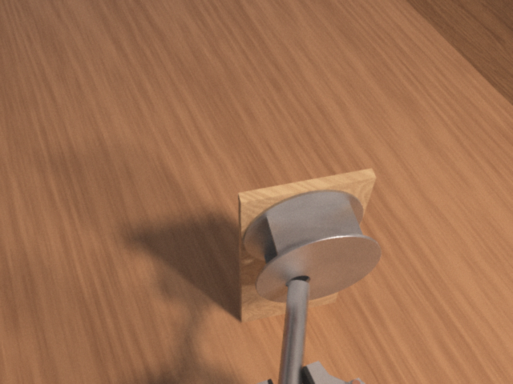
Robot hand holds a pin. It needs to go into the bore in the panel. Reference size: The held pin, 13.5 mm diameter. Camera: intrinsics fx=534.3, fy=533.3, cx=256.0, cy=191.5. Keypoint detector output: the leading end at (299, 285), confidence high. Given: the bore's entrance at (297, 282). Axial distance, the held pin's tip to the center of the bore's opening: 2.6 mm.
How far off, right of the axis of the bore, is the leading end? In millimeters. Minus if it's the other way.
0.3

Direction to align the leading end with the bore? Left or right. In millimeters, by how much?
Left, 0.3 mm

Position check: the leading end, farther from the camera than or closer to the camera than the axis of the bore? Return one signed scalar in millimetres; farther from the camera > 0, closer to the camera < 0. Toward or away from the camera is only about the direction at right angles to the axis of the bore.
-0.9

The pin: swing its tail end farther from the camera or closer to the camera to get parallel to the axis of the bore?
Farther

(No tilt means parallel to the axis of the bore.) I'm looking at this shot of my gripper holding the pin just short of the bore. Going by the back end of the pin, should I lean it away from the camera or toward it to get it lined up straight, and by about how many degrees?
Away from the camera, 5°

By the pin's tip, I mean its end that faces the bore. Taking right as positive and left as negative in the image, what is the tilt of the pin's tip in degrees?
20°

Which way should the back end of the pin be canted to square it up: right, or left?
It should be canted right.
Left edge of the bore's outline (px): (285, 286)
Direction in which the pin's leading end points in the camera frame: [0.13, -0.79, 0.60]
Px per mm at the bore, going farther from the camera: 0.7
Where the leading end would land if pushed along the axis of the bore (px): (297, 281)
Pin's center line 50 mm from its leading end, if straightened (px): (323, 363)
